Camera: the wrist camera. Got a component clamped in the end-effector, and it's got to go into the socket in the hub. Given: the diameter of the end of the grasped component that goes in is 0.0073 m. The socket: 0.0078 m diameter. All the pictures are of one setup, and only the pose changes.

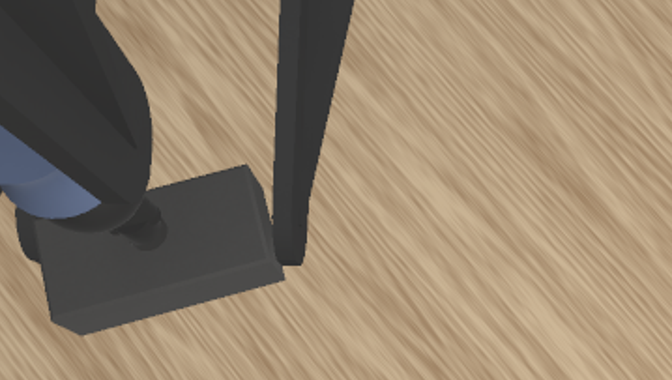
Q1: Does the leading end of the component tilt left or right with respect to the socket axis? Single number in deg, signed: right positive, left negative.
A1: 0

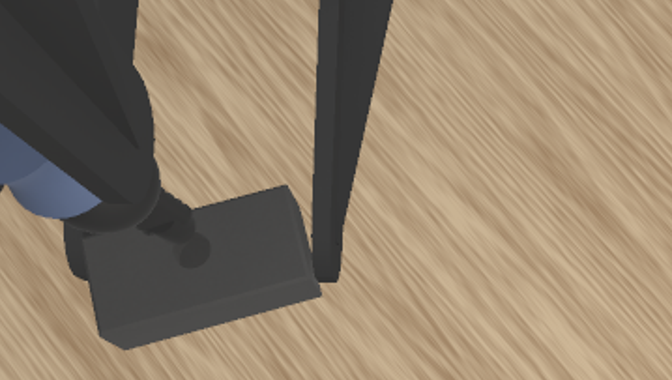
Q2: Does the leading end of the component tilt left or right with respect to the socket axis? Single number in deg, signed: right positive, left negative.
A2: +9

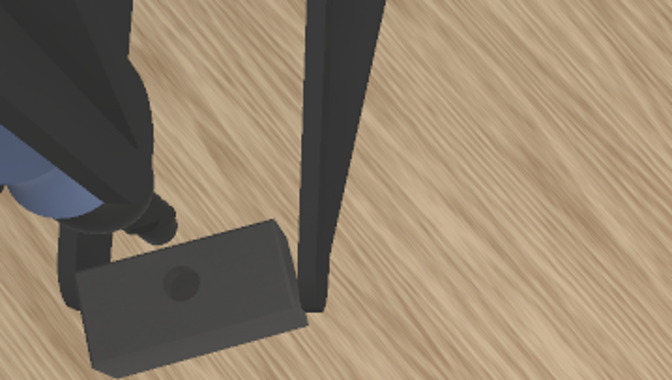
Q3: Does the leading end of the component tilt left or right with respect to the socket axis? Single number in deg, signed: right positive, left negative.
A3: +4

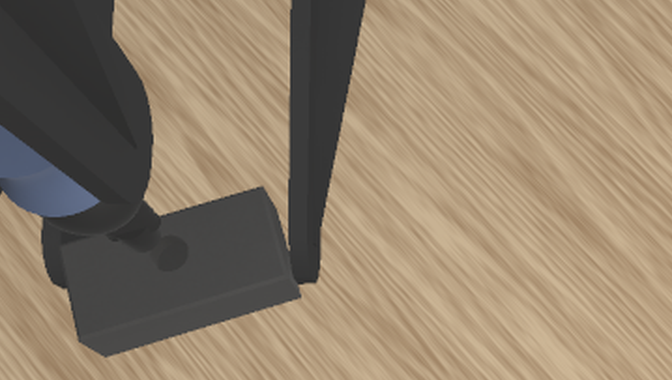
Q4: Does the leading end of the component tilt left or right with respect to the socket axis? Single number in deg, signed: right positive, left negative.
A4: 0

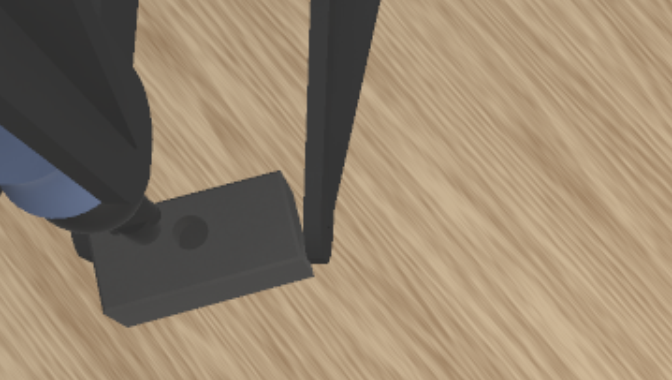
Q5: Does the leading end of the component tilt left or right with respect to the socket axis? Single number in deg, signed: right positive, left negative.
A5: 0

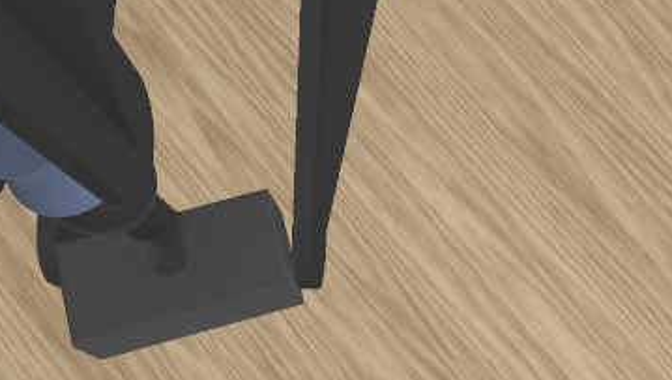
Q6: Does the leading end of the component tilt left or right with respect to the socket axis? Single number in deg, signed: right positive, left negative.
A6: +5

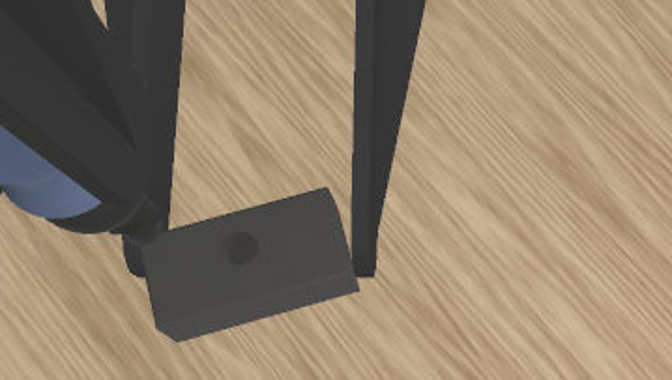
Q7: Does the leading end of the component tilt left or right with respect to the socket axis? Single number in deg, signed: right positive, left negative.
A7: -1

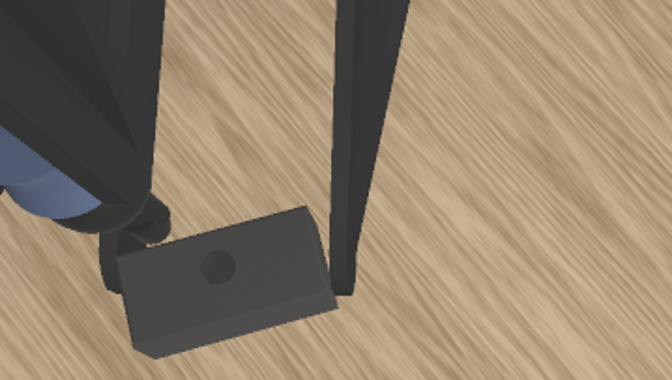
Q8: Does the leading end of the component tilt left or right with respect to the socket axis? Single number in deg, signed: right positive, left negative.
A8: +2
